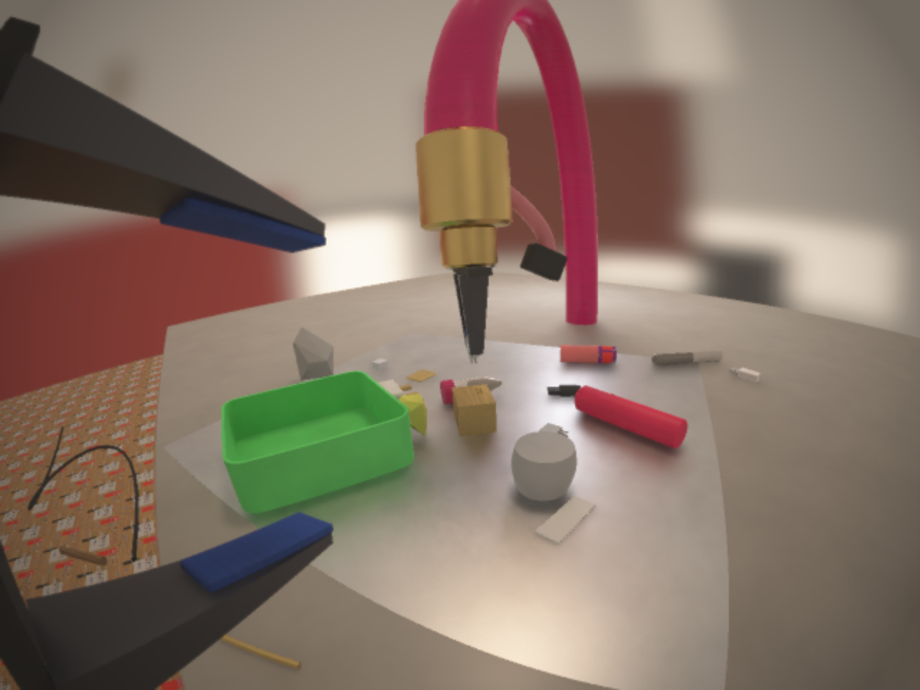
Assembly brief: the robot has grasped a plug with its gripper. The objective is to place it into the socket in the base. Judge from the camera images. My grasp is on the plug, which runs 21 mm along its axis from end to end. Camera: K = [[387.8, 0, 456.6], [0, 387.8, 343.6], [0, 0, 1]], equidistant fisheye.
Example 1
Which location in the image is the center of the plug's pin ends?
(472, 360)
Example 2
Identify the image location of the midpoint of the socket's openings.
(479, 390)
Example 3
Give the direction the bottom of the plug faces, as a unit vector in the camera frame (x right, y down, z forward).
[0.03, 0.92, 0.39]
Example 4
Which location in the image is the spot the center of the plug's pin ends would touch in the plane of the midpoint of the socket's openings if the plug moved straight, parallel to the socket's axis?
(474, 391)
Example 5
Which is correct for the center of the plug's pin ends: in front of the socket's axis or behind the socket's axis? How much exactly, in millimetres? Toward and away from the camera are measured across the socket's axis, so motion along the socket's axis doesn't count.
Unclear from this view: somewhere between 3.0 mm in front and 10.0 mm behind. I'd look again from closer, or from another side.
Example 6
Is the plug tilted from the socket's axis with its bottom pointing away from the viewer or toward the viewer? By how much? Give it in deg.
away, 7°
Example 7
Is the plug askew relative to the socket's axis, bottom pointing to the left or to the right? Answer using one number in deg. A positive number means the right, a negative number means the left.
-1
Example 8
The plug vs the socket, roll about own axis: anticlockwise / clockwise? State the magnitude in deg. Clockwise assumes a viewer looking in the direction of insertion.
Can't tell exactly from this view: probably between 13° clockwise and 34° anticlockwise. A closer look or another angle would help.
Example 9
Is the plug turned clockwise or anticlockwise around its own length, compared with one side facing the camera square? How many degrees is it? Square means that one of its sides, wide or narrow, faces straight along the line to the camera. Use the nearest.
Hard to tell from this view: somewhere between 17° clockwise and 31° anticlockwise. I'd look again from closer, or from another side.
